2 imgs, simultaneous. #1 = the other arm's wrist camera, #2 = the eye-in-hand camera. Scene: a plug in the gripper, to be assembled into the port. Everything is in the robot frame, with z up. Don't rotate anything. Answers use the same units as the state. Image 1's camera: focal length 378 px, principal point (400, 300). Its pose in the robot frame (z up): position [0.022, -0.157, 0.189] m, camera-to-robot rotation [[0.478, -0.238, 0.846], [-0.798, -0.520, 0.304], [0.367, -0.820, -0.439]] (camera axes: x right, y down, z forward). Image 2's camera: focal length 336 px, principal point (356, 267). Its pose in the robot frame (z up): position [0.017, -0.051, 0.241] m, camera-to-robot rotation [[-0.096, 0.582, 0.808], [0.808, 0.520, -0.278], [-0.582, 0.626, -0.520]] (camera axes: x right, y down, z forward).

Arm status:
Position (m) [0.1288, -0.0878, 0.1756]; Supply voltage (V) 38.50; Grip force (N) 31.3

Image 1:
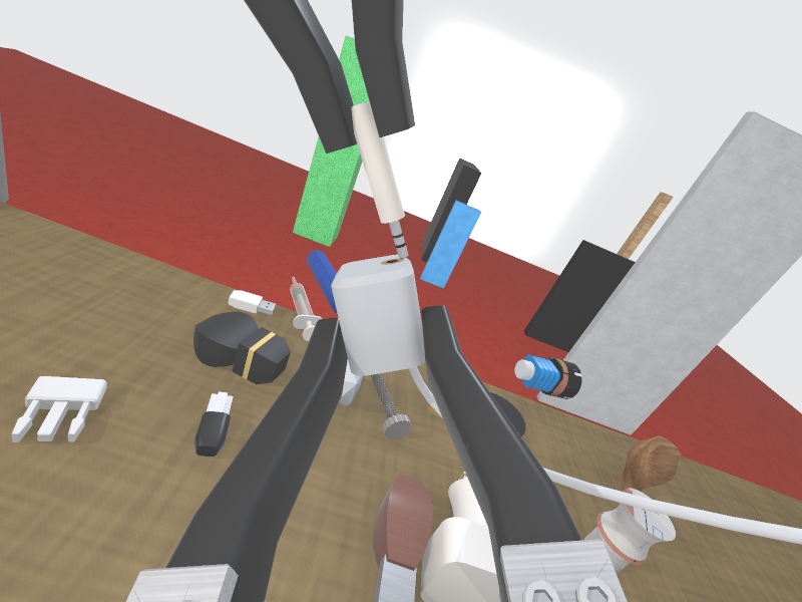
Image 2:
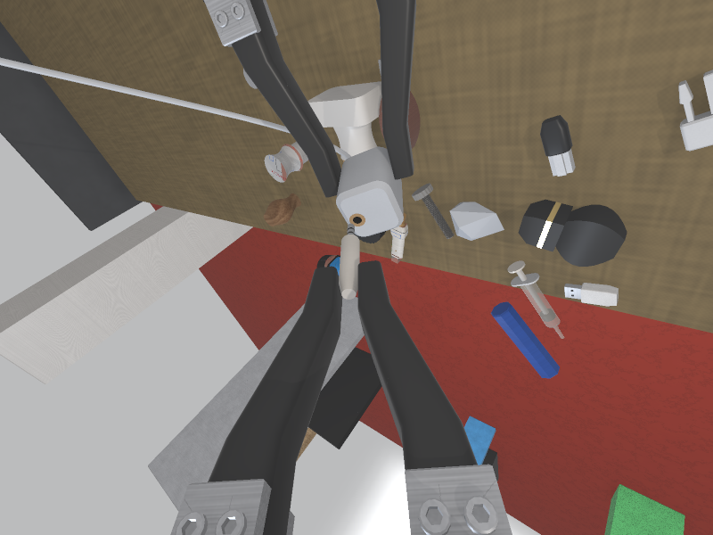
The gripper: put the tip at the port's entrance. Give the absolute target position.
[0.1250, -0.0859, 0.1735]

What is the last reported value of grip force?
31.3 N
